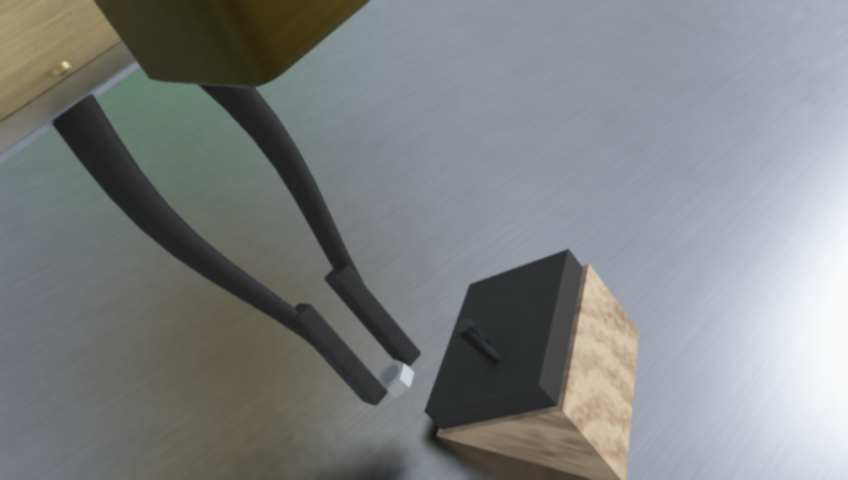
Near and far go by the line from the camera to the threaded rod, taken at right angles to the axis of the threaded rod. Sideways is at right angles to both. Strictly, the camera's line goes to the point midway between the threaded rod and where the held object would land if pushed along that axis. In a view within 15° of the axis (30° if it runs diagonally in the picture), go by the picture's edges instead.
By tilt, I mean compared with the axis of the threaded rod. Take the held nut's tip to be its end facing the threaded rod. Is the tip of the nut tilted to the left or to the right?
The tip is tilted to the right.

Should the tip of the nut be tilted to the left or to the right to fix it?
The tip should be tilted to the left.

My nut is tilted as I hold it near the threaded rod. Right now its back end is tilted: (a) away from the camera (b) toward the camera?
b

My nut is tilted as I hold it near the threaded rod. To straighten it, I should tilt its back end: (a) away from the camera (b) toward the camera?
a

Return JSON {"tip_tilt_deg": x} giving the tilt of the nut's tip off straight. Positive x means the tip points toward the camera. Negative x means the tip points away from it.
{"tip_tilt_deg": -5}

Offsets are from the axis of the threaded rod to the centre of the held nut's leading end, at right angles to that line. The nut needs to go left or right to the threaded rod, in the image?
Right

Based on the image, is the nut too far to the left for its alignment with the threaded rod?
Yes
